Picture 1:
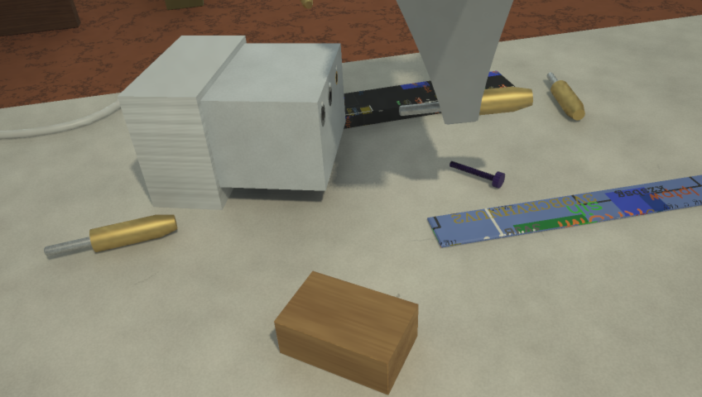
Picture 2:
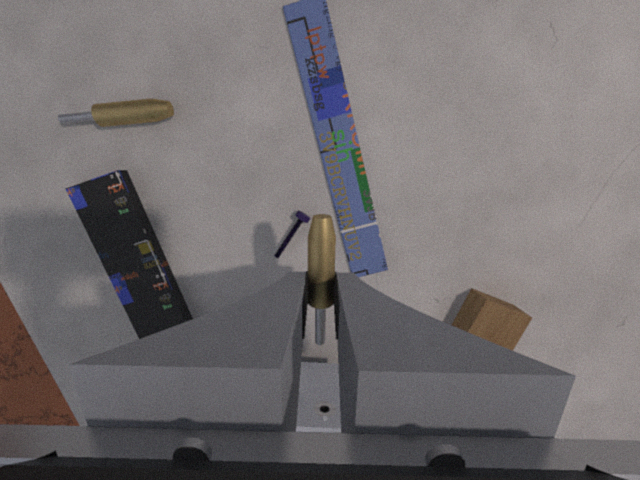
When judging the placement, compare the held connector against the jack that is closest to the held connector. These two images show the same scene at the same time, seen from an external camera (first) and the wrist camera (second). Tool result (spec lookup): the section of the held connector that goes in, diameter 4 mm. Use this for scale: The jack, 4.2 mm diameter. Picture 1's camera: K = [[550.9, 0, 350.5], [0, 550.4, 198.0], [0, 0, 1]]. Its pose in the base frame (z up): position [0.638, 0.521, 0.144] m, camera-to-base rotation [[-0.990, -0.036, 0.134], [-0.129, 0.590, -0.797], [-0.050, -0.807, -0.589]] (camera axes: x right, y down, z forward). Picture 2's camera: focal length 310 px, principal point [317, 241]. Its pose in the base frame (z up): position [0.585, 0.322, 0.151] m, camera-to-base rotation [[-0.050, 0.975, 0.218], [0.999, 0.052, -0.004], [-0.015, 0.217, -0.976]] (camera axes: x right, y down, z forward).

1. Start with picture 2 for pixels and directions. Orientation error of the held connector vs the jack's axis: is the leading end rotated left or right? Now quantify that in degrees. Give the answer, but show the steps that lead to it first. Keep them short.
Leading end at [320, 343]
50 mm back along its center line: [322, 217]
If it were straight, that would be at [327, 214]
The difference has a component of 4.7 px left
At about 2.91 px/mm, that's 4.7 / 2.91 = 1.6 mm
Its rear end leans asin(1.6 / 50) = 2° that way, so its leading end points right
So: right, 2°

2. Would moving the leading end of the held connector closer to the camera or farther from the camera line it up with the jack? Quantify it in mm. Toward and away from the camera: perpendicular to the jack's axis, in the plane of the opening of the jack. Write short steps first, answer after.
Picture 2: leading end at [320, 343], jack at [324, 409]
Picture 1: leading end at [399, 111], jack at [322, 115]
Let g be the gap along the axis, d the offset away from picture 2's camera, and s the offset to the right in picture 2
s ≈ -3.4 mm
In picture 2 it looks 22.3 mm out along the axis: 0.76 g + 0.65 d + 0.01 s = 22.3
In picture 1 it looks -2.2 mm across the axis (down is positive): 0.9 d + 0.43 s = -2.2
Solving: g = 30.1 mm, d = -0.8 mm
So: farther, 0.8 mm

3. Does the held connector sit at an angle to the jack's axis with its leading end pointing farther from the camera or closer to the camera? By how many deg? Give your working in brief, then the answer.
If it were straight, the held connector would be seen about 59° from end-on
It's seen about 53° from end-on
Its rear end leans 59 - 53 = 6° closer to the camera, so its leading end points farther from the camera
So: farther, 6°

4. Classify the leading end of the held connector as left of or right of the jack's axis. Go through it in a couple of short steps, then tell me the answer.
Leading end at [320, 343], jack at [324, 409]
Gap along the axis ≈ 30.2 mm
Pushed straight in, it lands at [316, 409]
Its miss has a component of 8.4 px left
Scale that way ≈ 2.45 px/mm
Offset = 8.4 / 2.45 = 3.4 mm
So: left
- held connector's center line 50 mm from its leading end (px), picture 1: [530, 97]
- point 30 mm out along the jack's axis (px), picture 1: [398, 116]
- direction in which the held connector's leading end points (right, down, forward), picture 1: [-0.98, 0.08, 0.17]
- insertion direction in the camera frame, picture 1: [-0.99, -0.04, 0.13]
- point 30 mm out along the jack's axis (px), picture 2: [328, 343]
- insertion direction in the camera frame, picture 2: [-0.05, 0.97, 0.22]
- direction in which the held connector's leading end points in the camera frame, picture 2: [-0.01, 0.95, 0.33]
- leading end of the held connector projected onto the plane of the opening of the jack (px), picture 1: [324, 109]
